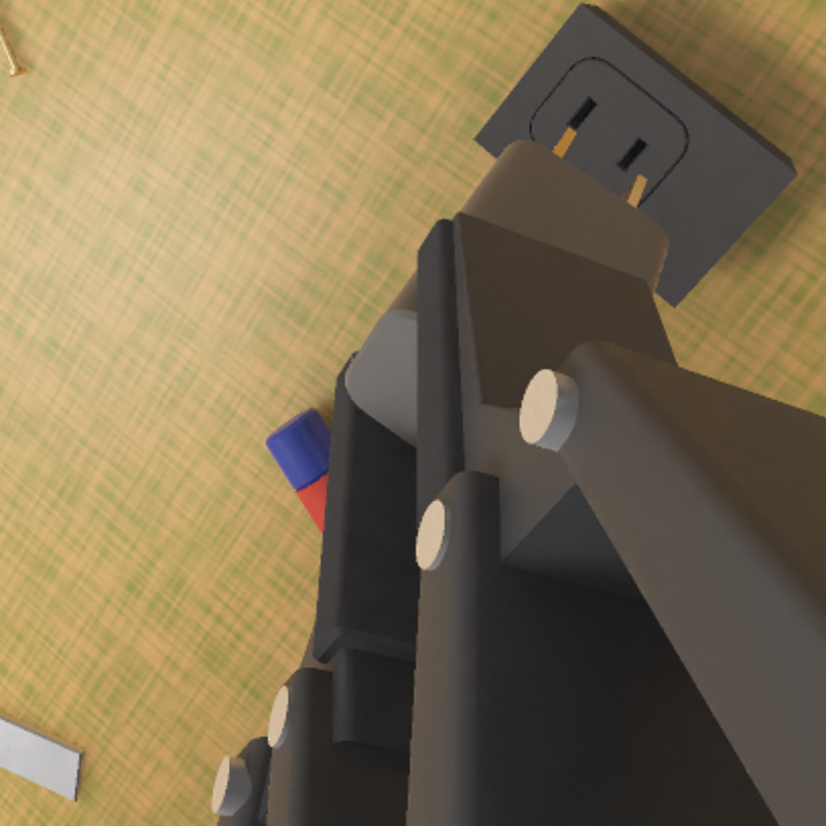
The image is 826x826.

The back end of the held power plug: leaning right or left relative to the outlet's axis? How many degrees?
5° left

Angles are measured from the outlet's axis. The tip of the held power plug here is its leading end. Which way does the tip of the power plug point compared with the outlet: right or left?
Right

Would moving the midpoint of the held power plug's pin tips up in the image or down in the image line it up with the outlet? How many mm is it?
0 mm

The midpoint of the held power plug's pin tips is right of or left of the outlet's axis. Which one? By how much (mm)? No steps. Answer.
4 mm right

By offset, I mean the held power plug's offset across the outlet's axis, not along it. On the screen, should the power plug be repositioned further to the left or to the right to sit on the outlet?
It should be repositioned further to the left.

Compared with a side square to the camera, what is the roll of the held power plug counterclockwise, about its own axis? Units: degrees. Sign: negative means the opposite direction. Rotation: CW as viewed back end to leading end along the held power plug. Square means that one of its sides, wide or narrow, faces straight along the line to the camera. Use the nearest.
-8

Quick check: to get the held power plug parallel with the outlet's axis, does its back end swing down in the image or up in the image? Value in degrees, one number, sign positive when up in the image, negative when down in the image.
17

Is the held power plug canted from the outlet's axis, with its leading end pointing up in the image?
yes

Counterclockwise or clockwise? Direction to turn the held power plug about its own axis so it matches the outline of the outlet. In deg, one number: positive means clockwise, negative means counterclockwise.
4

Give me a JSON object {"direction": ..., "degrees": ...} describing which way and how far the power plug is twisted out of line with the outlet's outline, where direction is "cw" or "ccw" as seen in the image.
{"direction": "ccw", "degrees": 4}

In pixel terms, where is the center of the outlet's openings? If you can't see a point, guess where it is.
(607, 134)

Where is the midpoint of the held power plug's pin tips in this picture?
(597, 167)

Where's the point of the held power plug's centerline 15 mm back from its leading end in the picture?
(574, 211)

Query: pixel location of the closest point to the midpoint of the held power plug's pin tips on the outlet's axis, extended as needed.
(571, 163)

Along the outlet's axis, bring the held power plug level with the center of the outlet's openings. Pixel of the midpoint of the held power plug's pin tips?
(627, 136)

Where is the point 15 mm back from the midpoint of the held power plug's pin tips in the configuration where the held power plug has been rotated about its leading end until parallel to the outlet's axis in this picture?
(582, 181)
